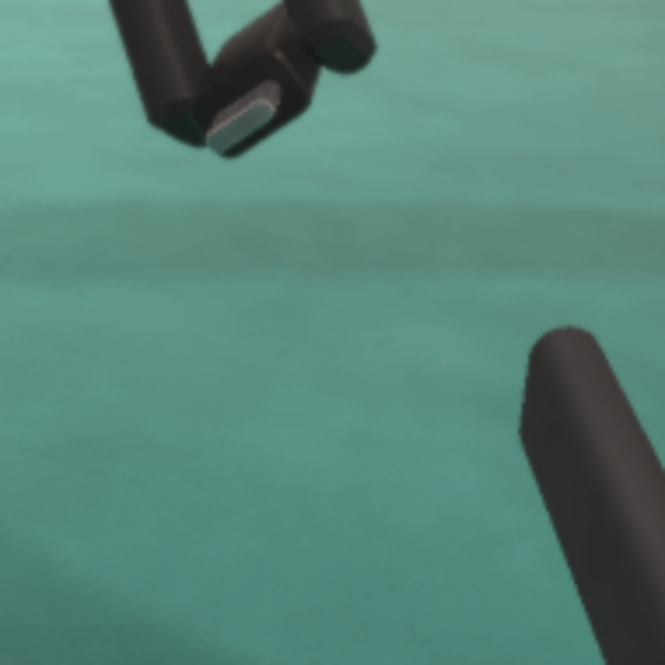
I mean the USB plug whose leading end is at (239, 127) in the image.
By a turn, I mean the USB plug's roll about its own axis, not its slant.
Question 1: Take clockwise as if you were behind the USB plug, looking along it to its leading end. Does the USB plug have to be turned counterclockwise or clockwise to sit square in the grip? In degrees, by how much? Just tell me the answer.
Counterclockwise, 8°
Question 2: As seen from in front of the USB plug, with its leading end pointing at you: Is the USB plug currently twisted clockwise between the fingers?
No
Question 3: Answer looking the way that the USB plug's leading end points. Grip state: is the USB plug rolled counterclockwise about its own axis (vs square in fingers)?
No
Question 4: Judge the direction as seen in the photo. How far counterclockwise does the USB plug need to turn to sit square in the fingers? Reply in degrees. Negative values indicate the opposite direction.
-8
